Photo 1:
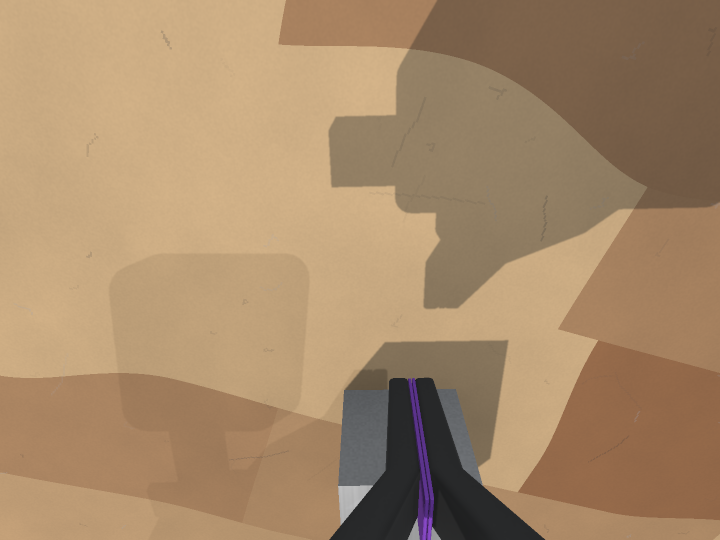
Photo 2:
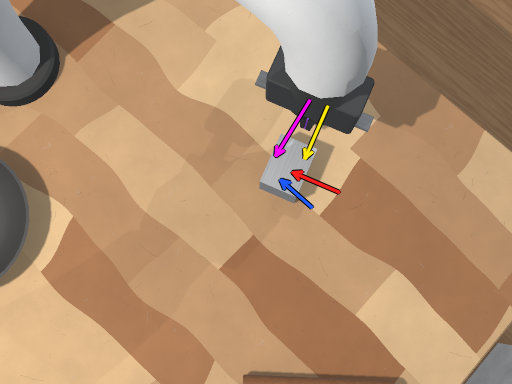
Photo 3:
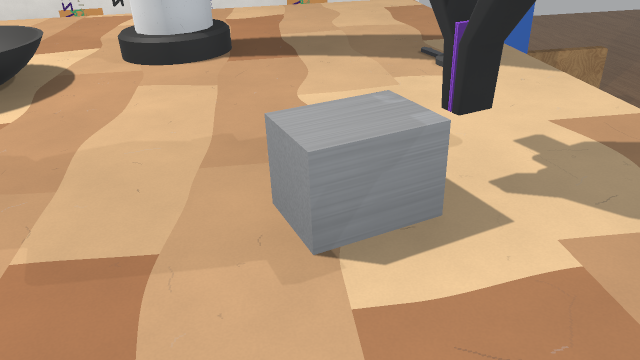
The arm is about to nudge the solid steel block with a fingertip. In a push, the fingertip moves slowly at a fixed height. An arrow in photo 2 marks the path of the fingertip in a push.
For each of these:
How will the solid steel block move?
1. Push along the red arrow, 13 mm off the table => It slides along with almost no turn.
